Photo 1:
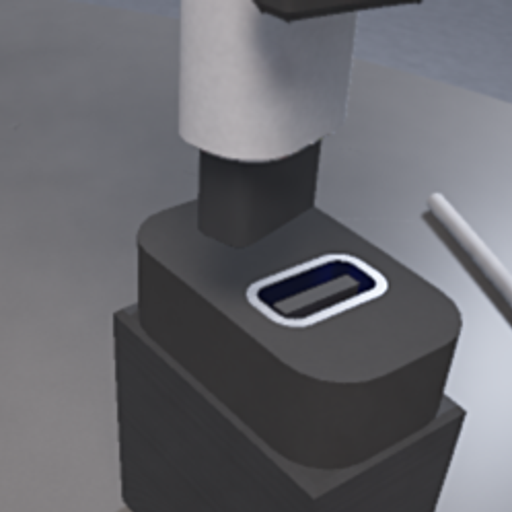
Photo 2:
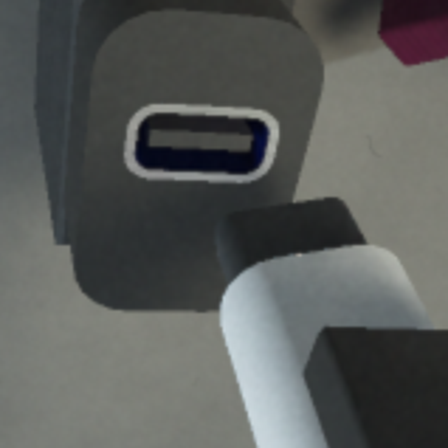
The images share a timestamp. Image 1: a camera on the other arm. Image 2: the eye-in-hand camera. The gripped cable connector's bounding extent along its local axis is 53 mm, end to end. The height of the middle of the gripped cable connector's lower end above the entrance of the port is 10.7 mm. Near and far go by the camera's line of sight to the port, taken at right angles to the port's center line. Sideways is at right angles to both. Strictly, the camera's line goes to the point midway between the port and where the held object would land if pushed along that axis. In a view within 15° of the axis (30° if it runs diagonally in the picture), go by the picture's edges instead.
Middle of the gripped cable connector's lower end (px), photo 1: (257, 215)
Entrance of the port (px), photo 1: (318, 288)
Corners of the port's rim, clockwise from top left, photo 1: (248, 292), (342, 255), (385, 285), (290, 325)
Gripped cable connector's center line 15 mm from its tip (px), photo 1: (266, 95)
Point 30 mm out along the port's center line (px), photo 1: (348, 59)
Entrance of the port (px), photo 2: (202, 144)
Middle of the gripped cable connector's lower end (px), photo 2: (281, 229)
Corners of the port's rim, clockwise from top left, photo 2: (139, 111), (273, 119), (260, 175), (131, 169)
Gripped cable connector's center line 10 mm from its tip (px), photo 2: (308, 289)
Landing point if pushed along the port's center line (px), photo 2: (256, 174)
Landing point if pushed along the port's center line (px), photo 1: (251, 291)

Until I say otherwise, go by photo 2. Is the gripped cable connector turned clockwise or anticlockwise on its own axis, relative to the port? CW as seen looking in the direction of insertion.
Anticlockwise

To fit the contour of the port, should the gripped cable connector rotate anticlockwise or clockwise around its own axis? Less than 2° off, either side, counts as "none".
Clockwise

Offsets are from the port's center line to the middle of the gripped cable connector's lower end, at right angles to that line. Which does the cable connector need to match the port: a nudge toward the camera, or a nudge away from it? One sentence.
It needs a nudge toward the camera.

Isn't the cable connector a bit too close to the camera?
No

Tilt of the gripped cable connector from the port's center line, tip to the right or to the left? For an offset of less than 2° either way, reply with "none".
none

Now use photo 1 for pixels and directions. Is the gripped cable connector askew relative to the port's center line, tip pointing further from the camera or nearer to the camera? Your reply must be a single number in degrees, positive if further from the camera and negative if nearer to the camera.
0

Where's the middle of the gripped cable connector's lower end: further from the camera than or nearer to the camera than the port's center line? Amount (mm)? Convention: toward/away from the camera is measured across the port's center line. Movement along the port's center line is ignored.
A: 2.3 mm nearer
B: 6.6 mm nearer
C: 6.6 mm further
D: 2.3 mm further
A

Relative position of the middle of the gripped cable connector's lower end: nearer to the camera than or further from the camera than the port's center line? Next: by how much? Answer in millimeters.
2.3 mm nearer

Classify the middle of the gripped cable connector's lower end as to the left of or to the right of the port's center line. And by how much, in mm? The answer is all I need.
8.0 mm left
